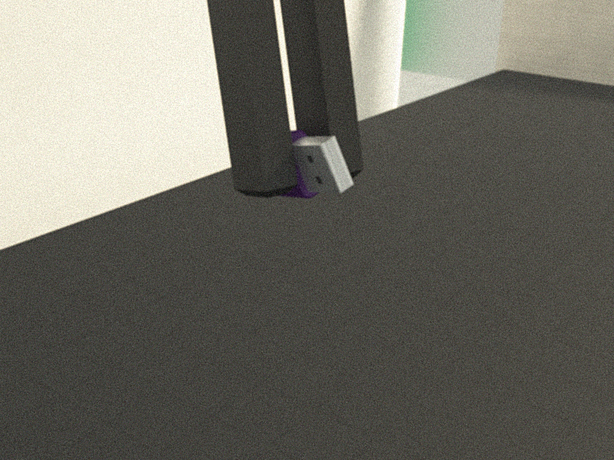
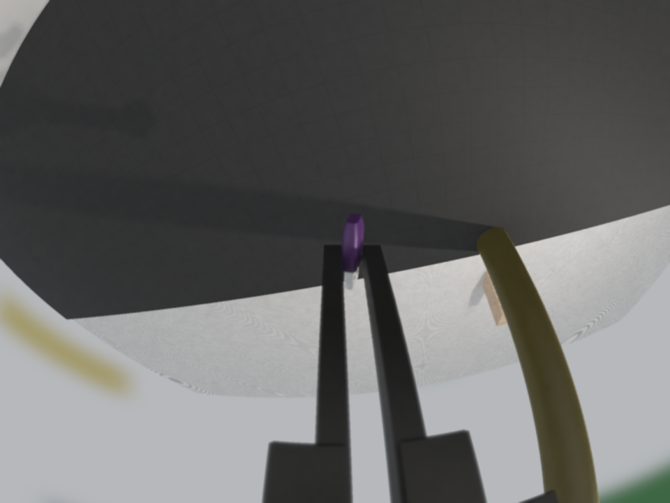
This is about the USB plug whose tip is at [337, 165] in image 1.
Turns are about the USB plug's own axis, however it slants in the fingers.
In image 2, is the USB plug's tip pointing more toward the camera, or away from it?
away

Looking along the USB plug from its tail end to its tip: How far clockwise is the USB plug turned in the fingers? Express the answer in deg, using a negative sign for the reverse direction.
18.4

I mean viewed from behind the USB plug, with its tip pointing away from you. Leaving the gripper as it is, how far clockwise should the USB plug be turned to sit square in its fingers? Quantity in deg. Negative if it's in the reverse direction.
-18.4

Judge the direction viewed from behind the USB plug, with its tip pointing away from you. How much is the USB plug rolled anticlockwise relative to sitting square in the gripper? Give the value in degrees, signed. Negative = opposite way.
-18.4
